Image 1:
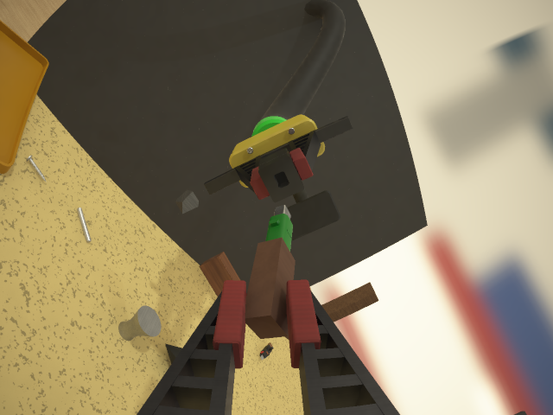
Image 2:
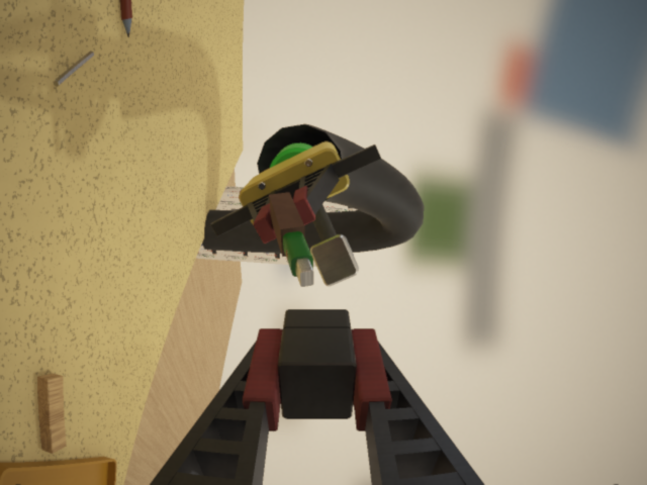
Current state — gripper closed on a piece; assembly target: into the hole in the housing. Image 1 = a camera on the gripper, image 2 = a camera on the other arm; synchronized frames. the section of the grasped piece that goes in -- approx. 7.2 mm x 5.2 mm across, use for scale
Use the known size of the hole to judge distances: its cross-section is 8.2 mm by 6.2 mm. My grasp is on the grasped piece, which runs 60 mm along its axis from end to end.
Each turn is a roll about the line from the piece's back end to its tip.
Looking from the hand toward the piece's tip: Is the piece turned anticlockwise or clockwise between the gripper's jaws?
Anticlockwise
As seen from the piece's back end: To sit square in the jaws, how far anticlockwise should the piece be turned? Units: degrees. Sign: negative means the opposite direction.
-25.0
